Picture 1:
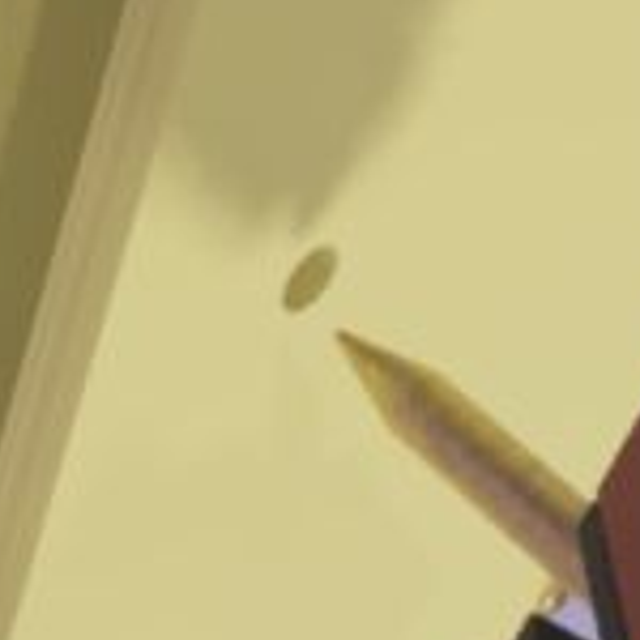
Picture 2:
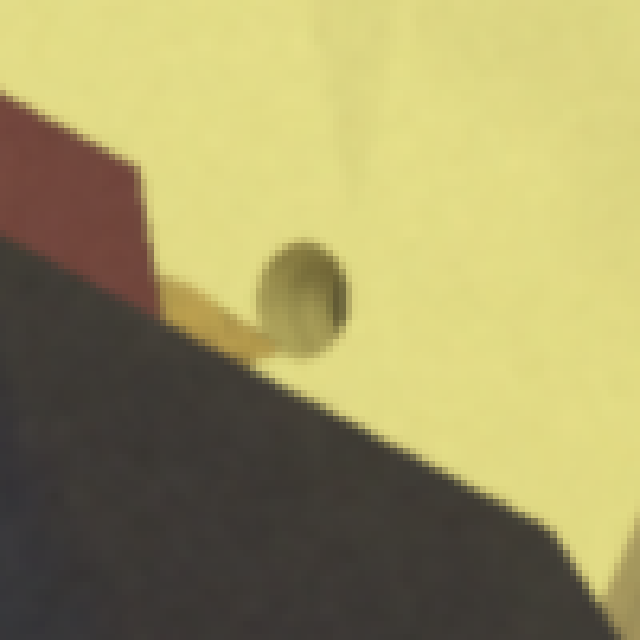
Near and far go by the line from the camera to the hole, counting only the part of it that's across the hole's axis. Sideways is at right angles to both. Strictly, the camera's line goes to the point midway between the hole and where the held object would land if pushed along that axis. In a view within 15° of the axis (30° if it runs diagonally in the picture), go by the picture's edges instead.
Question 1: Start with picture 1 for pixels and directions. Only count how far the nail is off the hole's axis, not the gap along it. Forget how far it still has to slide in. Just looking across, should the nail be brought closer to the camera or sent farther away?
farther away
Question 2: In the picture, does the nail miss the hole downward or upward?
It misses downward in the picture.
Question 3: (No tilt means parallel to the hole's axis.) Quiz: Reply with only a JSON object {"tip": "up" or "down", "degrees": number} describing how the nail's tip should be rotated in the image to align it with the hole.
{"tip": "down", "degrees": 2.9}
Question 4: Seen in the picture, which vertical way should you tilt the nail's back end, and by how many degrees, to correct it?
Up, 2.9°
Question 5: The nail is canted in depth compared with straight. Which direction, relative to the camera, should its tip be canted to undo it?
Away from the camera
